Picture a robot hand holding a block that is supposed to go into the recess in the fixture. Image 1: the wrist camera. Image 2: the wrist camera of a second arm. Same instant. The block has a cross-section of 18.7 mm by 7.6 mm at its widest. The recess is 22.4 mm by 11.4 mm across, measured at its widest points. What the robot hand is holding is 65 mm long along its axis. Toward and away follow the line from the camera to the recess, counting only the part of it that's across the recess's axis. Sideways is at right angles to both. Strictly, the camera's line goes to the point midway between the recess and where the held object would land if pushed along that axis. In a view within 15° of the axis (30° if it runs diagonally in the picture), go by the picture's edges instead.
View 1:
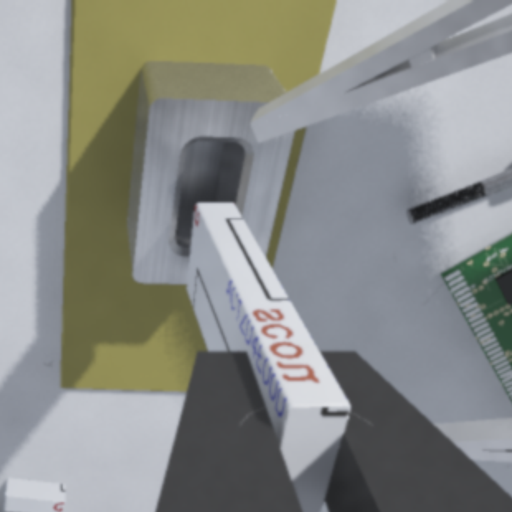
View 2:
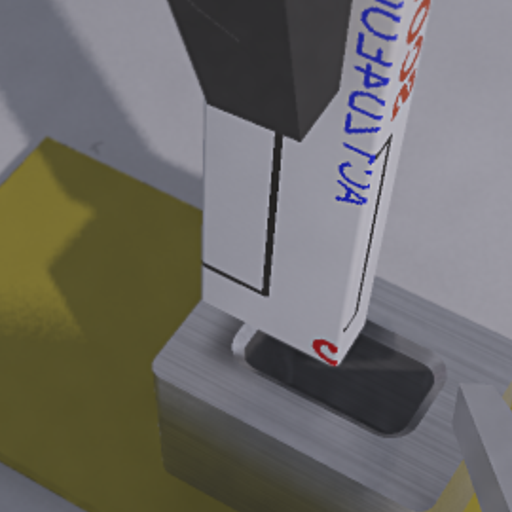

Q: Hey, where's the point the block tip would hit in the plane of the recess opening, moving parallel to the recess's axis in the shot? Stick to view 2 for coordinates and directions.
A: (281, 335)
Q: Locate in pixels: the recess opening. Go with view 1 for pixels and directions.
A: (209, 200)
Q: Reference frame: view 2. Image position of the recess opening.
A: (338, 359)
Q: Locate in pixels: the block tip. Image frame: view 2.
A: (282, 310)
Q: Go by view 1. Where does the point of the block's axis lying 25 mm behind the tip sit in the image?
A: (237, 310)
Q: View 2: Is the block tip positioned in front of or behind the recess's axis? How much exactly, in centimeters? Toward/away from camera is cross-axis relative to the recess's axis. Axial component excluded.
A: 0.31 cm behind
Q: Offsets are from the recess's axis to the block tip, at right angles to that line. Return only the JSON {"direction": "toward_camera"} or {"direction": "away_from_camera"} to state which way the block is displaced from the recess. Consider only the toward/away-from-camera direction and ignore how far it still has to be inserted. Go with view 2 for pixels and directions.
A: {"direction": "away_from_camera"}
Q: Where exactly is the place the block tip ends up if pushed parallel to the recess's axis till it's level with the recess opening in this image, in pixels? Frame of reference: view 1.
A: (206, 236)
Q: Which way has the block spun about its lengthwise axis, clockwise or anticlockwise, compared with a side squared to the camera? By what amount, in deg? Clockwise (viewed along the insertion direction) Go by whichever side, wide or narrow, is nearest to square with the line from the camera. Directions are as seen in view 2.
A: 23.9 deg clockwise
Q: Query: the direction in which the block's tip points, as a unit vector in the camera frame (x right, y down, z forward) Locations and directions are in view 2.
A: [-0.01, 0.48, 0.88]
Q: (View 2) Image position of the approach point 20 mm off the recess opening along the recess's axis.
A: (348, 256)
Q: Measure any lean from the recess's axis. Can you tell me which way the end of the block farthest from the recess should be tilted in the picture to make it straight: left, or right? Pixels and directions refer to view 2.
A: Left
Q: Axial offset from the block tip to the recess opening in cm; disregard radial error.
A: 0.51 cm
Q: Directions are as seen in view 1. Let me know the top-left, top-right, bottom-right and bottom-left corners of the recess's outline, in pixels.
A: (188, 143), (249, 145), (228, 252), (173, 250)
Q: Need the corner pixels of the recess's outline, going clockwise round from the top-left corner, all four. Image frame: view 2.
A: (283, 288), (443, 366), (397, 435), (235, 352)
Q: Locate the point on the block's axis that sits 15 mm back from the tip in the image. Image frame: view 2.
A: (290, 237)
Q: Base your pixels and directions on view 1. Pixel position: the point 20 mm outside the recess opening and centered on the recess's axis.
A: (225, 249)
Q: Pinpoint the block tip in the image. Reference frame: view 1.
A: (209, 248)
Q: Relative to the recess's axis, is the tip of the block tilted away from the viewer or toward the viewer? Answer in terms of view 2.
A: Away
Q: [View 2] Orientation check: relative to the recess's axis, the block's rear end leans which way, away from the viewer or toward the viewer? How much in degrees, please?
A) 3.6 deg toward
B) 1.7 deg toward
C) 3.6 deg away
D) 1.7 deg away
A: A
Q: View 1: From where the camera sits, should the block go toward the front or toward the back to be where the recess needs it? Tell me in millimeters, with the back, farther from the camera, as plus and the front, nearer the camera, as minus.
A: -7.3 mm
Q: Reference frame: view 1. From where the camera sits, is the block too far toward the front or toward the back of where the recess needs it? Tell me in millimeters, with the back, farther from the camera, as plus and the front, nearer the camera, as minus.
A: +7.3 mm
